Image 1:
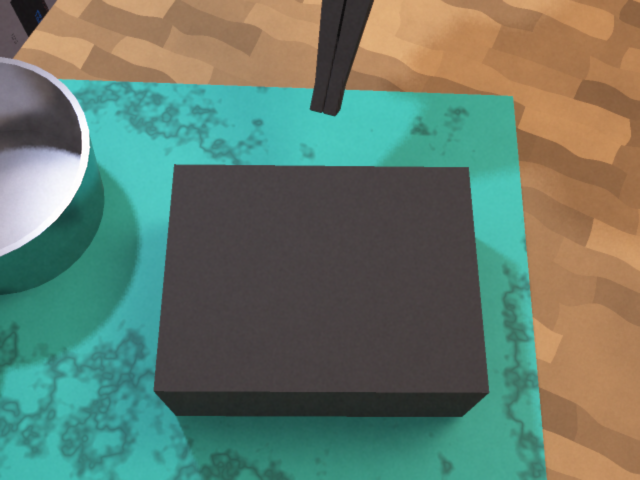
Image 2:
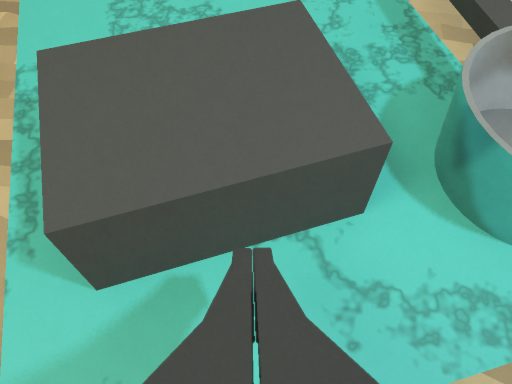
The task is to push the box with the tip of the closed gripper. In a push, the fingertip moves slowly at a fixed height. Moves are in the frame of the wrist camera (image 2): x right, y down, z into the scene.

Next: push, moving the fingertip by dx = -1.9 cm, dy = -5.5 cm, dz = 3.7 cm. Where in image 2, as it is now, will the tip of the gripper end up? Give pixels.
[214, 139]

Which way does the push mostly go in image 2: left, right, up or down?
up

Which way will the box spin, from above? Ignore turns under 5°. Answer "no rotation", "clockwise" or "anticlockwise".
no rotation
